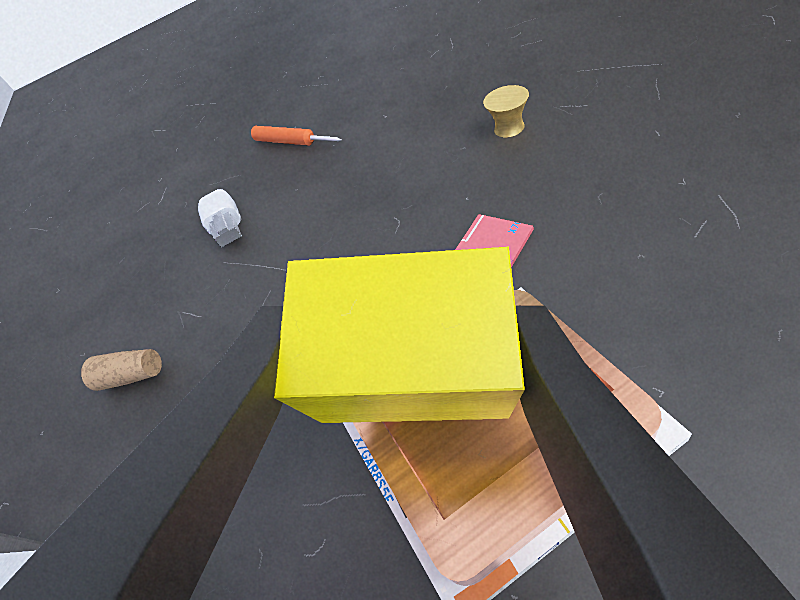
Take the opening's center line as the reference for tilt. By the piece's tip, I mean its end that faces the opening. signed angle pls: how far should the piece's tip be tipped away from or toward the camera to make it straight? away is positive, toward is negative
-16°
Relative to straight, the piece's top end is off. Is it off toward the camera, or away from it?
toward
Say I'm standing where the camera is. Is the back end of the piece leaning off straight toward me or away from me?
Toward
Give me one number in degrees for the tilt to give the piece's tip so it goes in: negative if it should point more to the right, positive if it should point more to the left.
-4°
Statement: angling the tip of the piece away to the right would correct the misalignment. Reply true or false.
true
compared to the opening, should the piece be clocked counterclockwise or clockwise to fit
counterclockwise
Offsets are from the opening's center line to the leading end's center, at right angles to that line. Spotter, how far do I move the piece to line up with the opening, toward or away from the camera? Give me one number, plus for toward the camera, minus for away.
+11 mm
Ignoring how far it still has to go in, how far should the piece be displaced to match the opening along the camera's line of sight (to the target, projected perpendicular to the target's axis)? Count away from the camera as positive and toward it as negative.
-11 mm
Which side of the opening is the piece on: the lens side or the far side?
the far side
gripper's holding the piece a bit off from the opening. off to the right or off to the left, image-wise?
to the left
